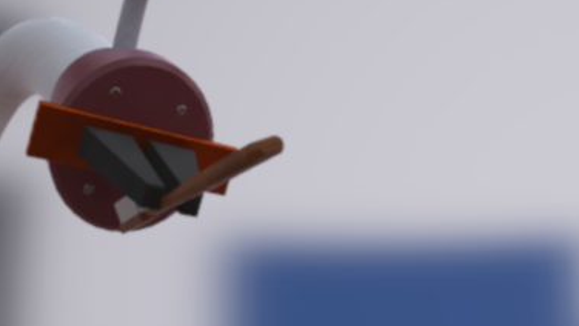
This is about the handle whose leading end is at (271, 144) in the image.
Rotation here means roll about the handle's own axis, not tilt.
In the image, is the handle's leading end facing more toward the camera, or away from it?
Toward

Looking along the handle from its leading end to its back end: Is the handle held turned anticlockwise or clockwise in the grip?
Anticlockwise

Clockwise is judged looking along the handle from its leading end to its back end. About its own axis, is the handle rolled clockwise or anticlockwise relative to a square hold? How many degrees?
29° anticlockwise

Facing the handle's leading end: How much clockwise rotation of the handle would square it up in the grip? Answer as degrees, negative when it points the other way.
29
